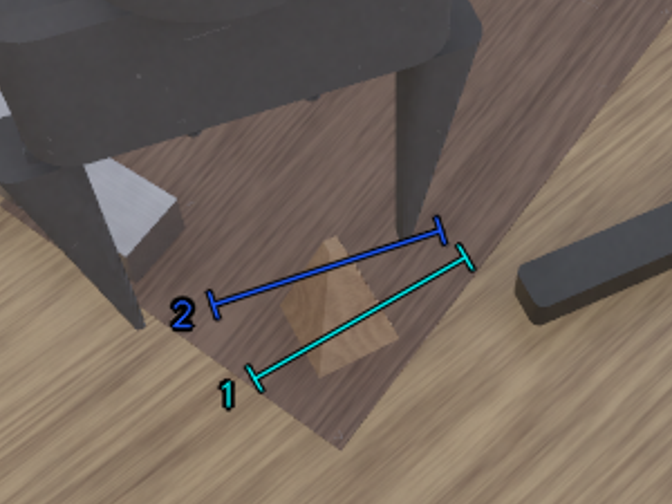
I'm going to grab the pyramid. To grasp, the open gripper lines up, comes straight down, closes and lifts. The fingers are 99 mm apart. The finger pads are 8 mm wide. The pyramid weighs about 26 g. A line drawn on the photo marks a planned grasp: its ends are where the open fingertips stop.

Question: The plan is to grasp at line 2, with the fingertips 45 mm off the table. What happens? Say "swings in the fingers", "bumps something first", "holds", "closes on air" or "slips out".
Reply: holds
